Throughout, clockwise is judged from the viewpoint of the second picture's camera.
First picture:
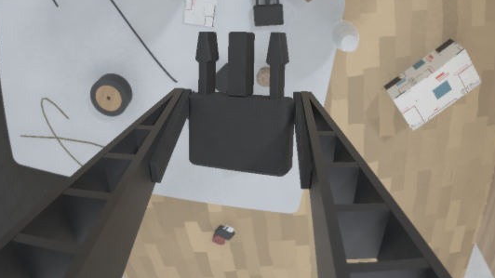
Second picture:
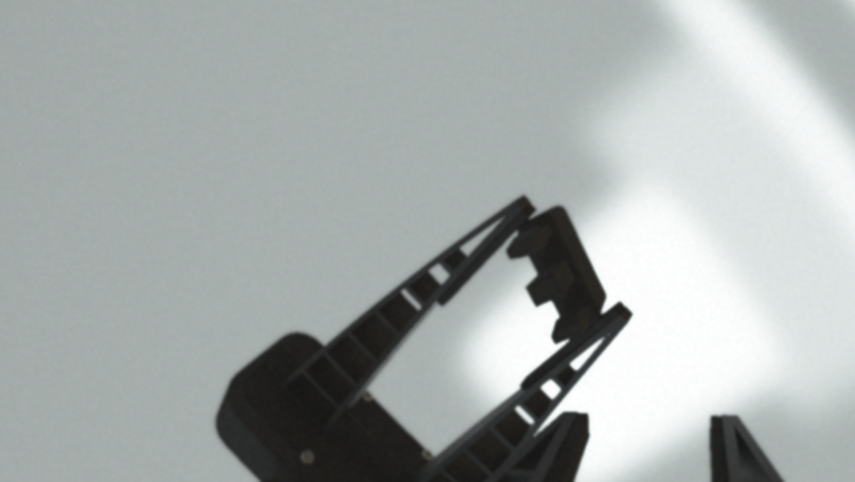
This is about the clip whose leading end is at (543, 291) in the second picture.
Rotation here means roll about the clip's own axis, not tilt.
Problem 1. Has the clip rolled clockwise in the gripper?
yes
